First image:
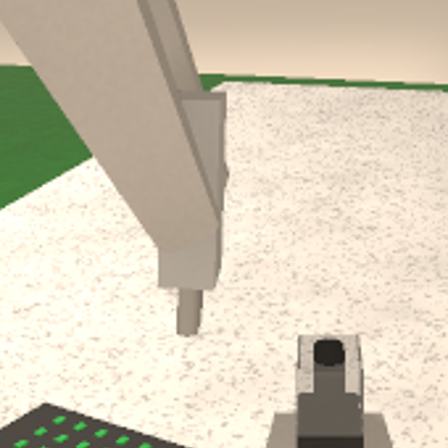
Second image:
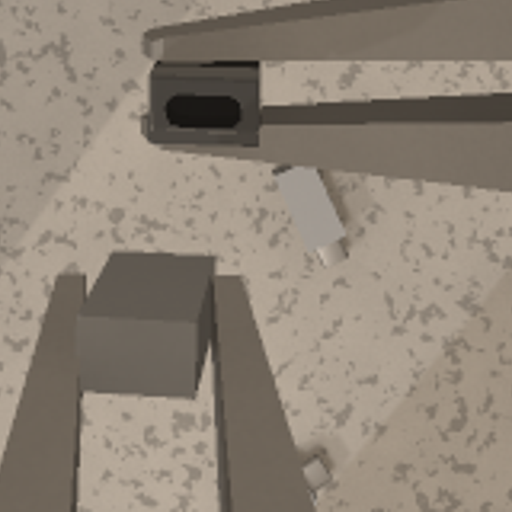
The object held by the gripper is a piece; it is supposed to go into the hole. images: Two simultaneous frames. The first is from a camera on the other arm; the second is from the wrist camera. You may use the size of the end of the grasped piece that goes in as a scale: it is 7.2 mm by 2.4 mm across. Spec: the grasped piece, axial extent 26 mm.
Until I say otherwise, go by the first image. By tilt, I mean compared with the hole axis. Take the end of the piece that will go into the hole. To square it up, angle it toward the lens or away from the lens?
Away from the lens
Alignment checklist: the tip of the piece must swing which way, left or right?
right
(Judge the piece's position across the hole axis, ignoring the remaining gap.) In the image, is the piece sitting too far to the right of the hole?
No
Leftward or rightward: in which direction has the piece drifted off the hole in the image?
Leftward
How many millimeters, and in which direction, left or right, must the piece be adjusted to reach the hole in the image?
15.7 mm, right
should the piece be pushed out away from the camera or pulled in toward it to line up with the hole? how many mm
pulled in toward the camera, 3.9 mm
